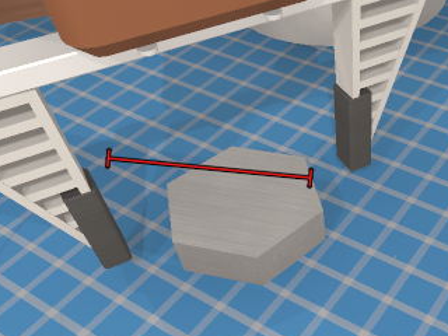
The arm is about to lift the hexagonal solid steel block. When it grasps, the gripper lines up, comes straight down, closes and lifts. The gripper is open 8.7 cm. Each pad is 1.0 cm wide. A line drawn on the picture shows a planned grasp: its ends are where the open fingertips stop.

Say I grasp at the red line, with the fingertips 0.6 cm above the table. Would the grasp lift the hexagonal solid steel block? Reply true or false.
false
